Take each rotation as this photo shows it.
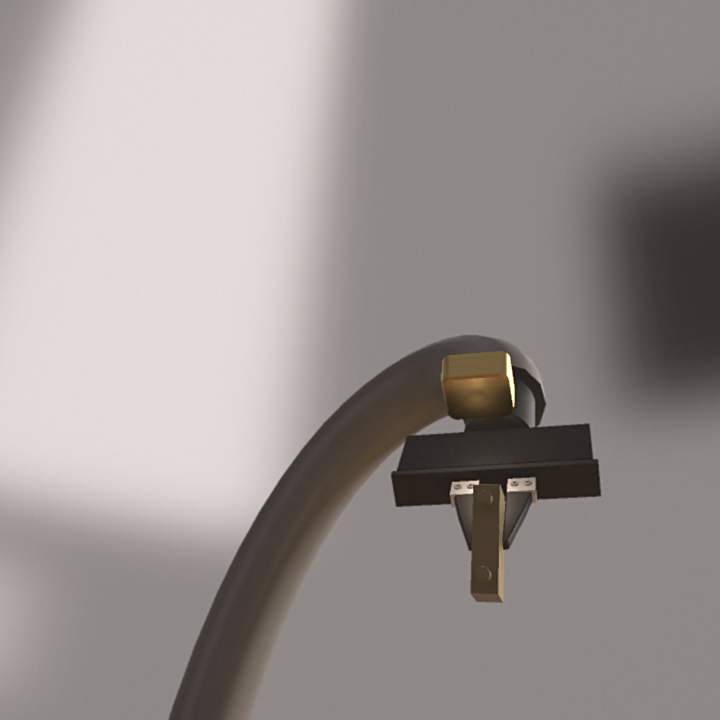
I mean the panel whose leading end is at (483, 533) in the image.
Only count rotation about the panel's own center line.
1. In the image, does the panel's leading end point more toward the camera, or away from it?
Toward
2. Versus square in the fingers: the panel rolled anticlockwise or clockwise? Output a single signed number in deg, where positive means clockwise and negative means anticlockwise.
4
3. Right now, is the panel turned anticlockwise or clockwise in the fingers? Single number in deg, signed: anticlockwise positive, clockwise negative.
-4
